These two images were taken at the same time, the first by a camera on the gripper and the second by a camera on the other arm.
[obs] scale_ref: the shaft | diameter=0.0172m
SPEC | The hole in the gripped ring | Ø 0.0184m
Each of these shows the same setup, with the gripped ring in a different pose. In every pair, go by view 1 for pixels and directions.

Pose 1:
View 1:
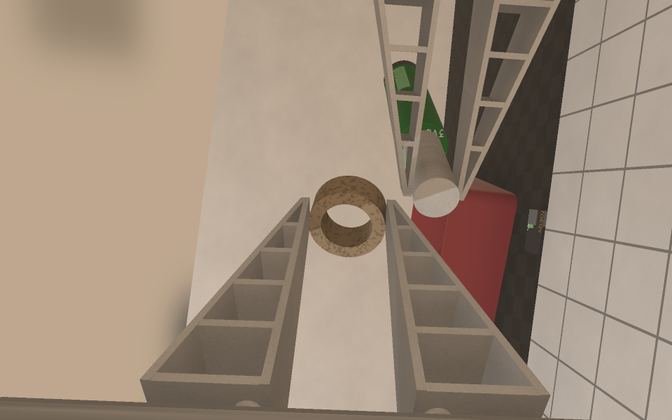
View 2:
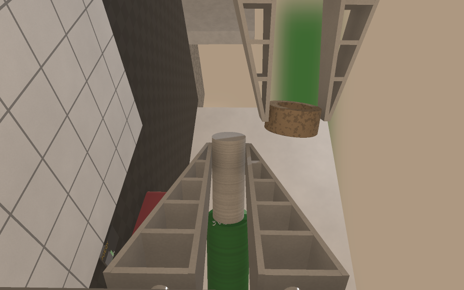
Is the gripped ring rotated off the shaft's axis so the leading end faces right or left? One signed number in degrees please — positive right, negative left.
5
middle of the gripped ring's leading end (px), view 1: (349, 207)
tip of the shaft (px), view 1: (436, 198)

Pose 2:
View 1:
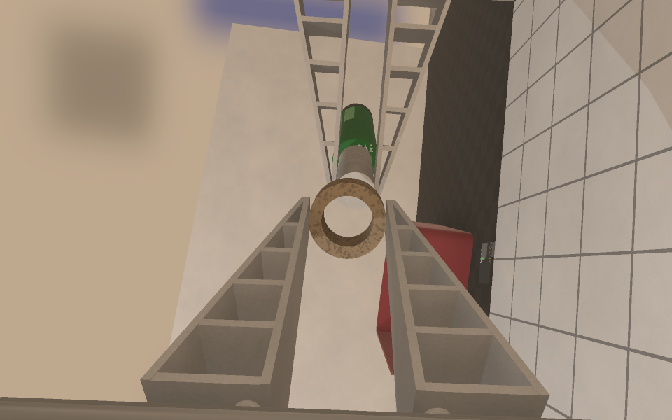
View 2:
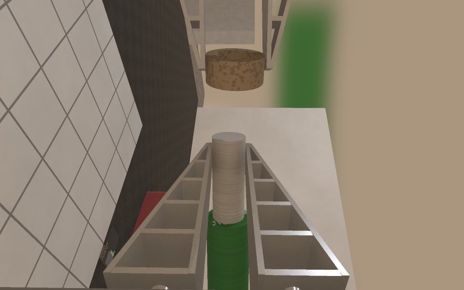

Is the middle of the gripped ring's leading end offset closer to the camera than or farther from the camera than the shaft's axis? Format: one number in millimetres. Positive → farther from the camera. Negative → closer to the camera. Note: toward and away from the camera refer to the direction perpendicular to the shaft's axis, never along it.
-0.9

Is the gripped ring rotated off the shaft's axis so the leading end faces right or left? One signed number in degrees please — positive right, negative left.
0
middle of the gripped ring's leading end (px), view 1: (348, 213)
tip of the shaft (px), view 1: (355, 191)

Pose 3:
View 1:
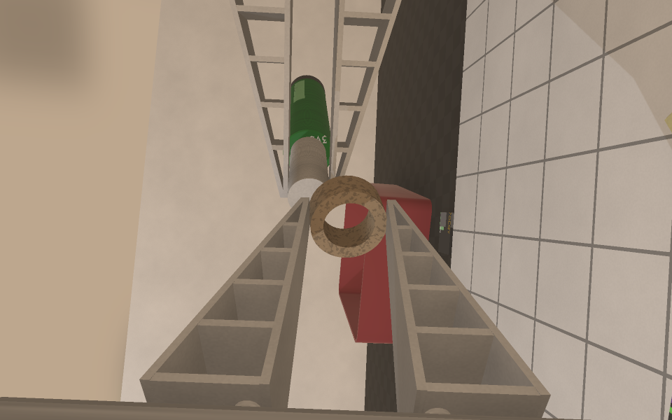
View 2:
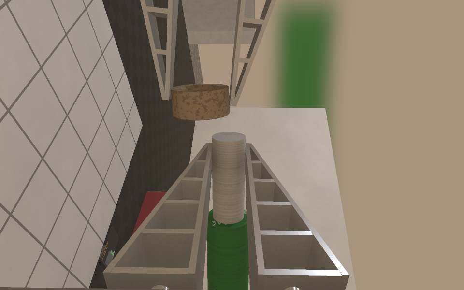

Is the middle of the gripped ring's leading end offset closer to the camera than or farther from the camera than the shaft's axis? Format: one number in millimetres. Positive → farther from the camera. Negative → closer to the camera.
-0.7

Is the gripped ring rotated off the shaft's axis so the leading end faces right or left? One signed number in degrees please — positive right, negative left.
-2
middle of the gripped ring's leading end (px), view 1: (345, 208)
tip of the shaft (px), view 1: (309, 197)

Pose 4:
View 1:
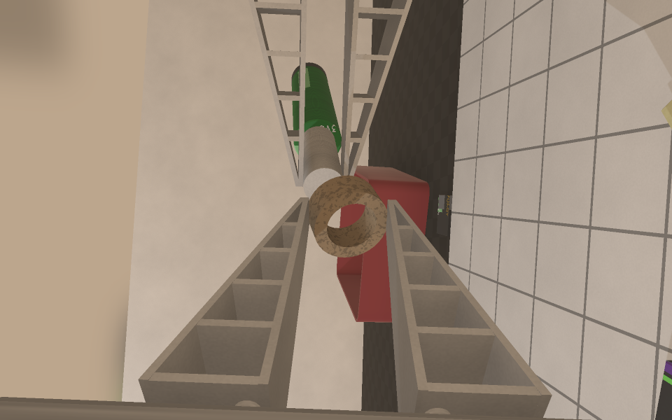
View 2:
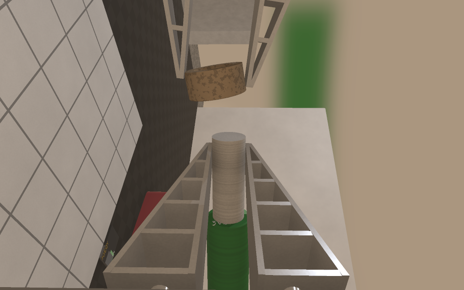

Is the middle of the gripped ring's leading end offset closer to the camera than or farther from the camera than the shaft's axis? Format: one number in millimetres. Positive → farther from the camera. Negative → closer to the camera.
-1.9

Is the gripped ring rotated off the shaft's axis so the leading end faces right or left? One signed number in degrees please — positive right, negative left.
-10
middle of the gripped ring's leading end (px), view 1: (342, 207)
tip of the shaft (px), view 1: (324, 186)

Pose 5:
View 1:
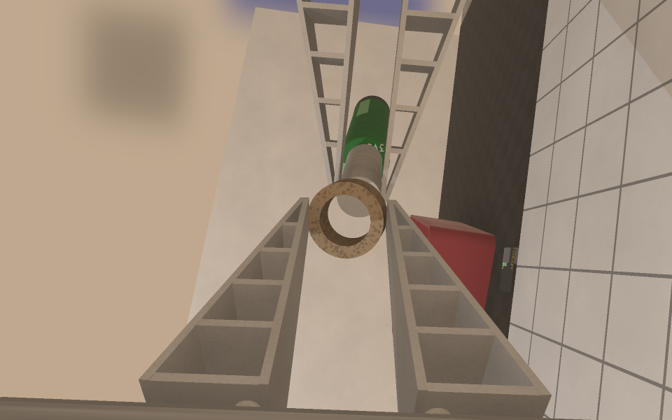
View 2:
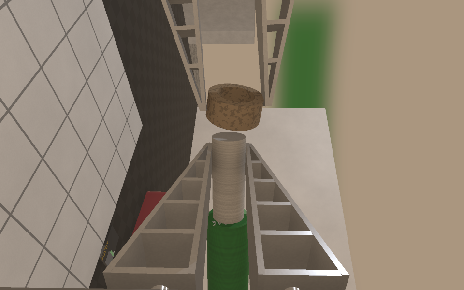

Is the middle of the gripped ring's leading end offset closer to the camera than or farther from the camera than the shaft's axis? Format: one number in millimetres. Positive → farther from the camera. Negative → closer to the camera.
3.6

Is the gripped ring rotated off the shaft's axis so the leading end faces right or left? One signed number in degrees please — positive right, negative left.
9
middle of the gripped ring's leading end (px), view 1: (351, 214)
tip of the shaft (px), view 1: (358, 197)
